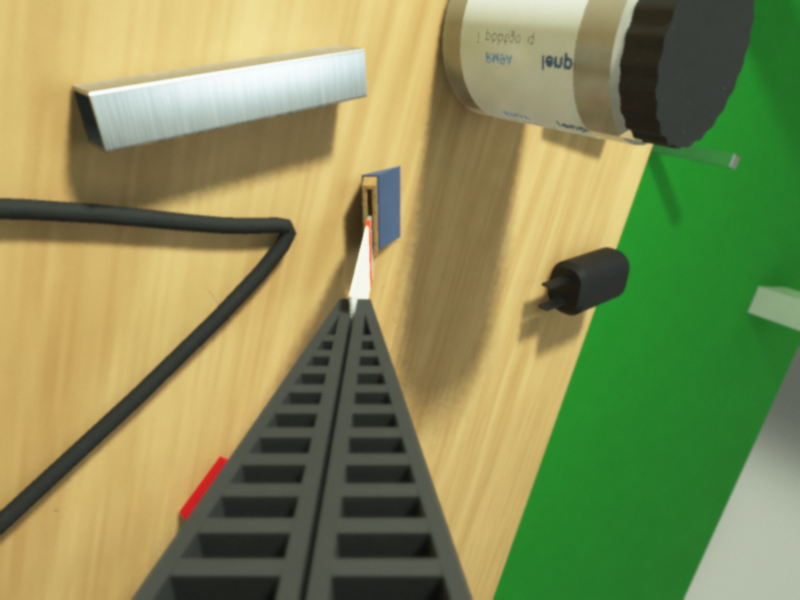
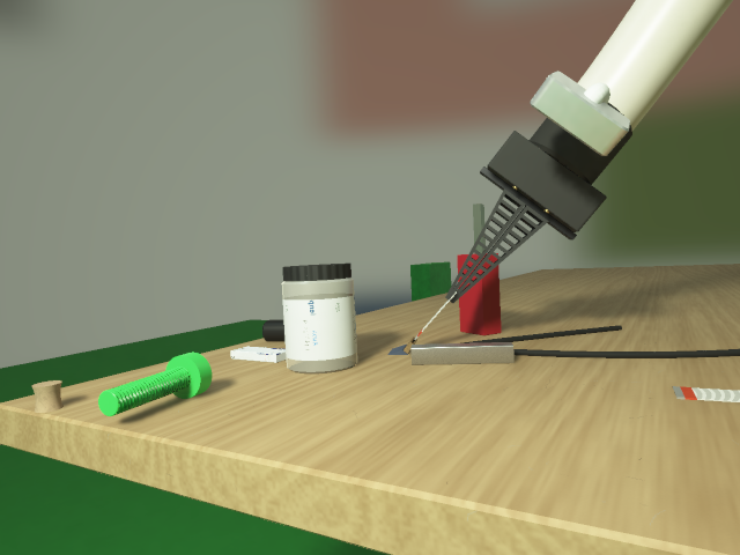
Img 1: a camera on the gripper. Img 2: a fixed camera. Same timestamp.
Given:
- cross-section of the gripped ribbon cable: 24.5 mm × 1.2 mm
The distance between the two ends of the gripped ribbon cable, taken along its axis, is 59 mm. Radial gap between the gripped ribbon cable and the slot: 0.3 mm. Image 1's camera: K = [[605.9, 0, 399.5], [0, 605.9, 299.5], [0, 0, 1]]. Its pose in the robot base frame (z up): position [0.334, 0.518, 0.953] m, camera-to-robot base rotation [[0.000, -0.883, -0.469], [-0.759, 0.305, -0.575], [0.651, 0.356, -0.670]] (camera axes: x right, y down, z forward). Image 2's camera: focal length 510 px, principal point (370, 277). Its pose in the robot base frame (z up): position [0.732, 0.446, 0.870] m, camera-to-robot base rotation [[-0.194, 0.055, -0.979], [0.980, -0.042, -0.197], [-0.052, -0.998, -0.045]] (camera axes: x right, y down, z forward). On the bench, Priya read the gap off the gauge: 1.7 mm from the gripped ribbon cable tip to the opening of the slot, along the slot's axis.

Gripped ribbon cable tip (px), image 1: (370, 246)
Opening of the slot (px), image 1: (369, 222)
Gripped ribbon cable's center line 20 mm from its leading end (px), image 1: (365, 271)
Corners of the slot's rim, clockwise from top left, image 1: (366, 189), (371, 189), (372, 254), (368, 254)
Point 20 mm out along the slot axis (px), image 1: (367, 243)
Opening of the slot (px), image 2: (413, 340)
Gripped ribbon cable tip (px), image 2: (415, 337)
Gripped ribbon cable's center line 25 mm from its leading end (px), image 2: (432, 318)
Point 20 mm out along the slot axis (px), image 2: (427, 324)
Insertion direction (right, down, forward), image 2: [-0.60, 0.78, 0.16]
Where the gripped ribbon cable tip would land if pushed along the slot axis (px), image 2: (414, 339)
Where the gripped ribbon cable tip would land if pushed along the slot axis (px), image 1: (370, 245)
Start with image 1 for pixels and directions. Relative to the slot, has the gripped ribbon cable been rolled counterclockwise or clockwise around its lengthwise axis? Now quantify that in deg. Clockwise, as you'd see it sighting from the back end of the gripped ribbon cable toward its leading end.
0.0°
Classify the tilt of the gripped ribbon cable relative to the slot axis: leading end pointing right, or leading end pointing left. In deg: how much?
2.4° right
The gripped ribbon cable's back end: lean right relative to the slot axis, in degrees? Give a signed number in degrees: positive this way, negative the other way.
-2.4
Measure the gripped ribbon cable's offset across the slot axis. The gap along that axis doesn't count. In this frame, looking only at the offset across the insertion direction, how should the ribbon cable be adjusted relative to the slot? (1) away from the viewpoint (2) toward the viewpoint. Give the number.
2
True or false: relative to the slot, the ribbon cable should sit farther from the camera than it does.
False
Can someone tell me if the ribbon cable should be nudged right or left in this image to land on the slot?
It should be nudged left.
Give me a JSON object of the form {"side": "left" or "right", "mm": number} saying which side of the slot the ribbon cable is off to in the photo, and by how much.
{"side": "right", "mm": 1.3}
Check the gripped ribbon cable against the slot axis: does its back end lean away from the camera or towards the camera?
Away
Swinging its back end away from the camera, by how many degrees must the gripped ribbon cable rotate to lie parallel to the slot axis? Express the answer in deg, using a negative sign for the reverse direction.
-2.1
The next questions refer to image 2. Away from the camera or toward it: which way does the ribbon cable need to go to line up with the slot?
toward
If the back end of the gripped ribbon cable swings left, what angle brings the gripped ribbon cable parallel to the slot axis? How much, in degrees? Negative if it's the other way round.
2.6
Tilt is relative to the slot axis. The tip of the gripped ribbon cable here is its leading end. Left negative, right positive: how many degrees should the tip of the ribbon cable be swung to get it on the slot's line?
2.6°
